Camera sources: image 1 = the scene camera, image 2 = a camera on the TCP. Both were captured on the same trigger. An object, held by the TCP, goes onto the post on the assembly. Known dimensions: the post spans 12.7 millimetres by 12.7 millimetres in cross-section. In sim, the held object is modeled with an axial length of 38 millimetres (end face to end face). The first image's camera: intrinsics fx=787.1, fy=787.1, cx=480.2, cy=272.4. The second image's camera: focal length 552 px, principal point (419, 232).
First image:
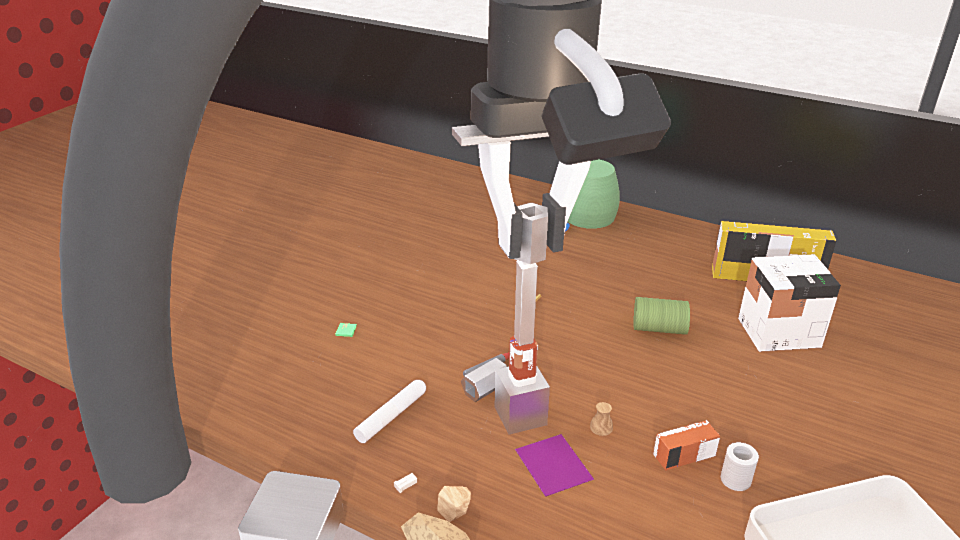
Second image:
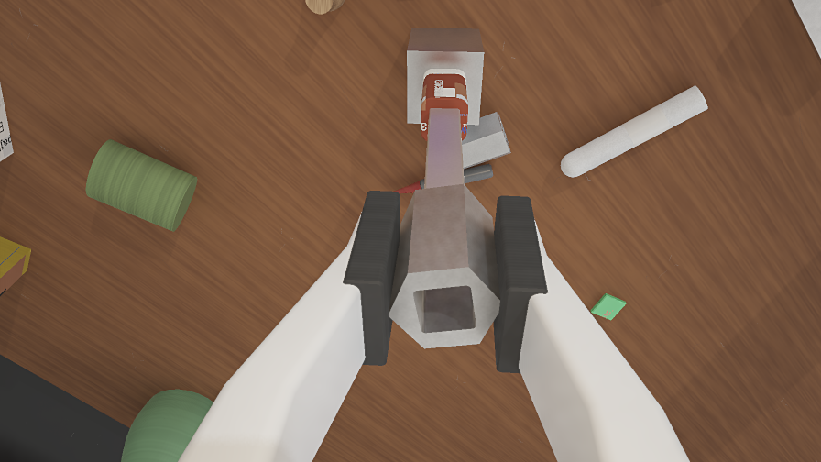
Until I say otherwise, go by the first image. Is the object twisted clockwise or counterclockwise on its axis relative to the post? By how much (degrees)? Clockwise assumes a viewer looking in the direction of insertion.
Counterclockwise, 9.8°

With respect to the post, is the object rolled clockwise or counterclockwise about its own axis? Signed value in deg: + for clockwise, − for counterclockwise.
-9.8

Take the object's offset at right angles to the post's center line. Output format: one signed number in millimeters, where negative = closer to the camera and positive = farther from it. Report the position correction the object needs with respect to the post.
5

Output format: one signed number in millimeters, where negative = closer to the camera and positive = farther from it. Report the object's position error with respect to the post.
-5

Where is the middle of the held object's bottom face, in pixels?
(529, 255)

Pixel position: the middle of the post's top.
(527, 261)

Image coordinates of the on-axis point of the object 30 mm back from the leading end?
(531, 220)

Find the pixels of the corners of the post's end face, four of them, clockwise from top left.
(518, 259), (530, 256), (536, 263), (523, 266)

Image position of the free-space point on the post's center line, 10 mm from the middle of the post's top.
(527, 250)

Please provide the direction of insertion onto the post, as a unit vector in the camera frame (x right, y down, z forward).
[0.00, 0.84, 0.55]

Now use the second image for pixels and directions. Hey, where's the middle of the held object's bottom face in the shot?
(445, 221)

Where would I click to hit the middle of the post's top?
(443, 220)

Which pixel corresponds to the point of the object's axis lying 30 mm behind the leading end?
(445, 288)

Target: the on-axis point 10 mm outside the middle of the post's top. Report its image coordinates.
(443, 239)

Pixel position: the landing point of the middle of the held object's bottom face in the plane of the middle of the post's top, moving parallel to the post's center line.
(445, 205)

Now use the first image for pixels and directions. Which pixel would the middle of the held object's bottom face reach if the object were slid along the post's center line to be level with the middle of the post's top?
(529, 264)
